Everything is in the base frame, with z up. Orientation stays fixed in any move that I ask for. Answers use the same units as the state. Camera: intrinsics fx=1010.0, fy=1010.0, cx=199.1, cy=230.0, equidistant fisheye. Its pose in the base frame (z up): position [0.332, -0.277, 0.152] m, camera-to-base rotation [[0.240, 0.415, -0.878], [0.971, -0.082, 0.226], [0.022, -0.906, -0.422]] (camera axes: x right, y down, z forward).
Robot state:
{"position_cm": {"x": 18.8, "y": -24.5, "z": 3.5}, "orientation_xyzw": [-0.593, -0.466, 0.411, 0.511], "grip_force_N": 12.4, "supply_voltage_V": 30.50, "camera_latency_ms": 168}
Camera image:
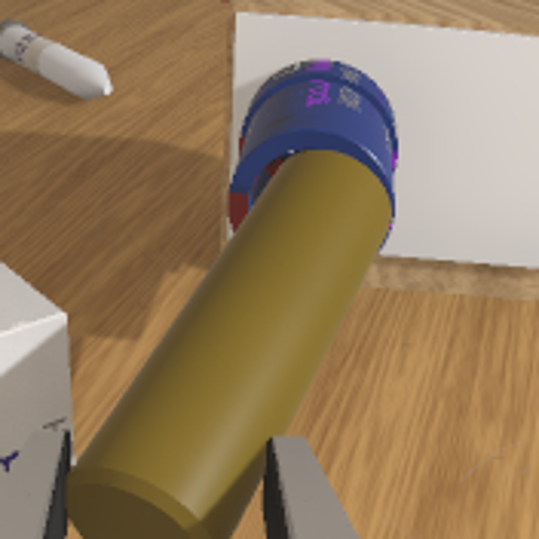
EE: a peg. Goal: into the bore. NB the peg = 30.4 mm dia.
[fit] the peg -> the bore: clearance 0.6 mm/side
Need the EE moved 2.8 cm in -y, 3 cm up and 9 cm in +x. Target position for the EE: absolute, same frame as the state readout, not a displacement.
{"x": 27.8, "y": -27.3, "z": 6.5}
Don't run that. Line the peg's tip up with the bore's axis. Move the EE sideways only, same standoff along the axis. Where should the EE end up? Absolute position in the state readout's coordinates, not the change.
{"x": 18.6, "y": -25.0, "z": 3.0}
